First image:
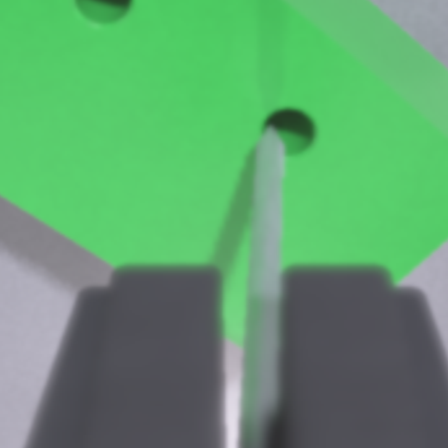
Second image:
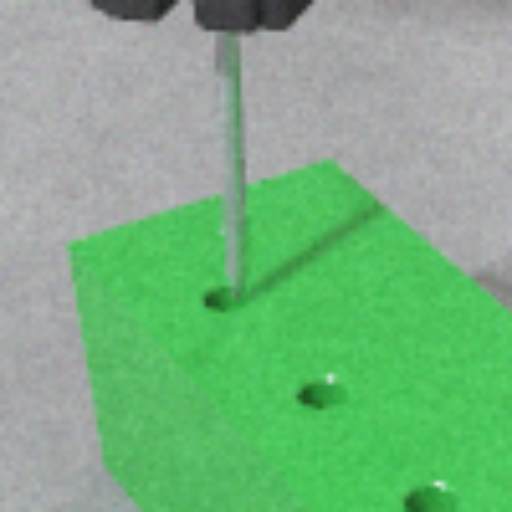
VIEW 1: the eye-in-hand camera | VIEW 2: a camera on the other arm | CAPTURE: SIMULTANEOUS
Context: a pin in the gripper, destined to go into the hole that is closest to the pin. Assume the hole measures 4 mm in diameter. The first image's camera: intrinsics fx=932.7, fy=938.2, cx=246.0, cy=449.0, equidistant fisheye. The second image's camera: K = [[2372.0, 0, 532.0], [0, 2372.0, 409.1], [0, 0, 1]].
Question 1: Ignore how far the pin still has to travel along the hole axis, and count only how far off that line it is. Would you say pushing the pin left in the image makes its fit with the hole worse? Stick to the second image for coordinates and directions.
No
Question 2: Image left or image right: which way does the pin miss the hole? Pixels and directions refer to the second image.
Image right
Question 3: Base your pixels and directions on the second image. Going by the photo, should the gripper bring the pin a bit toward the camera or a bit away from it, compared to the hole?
A bit away from the camera, 1.2 mm.
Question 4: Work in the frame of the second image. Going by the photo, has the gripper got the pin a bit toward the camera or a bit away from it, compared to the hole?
A bit toward the camera, 1.2 mm.
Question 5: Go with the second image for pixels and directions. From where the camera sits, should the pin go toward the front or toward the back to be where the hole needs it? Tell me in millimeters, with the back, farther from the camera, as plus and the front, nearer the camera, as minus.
+1.2 mm
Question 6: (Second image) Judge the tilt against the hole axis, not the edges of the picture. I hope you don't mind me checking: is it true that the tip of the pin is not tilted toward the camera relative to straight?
No
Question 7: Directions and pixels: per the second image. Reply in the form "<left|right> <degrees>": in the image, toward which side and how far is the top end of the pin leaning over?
right 4
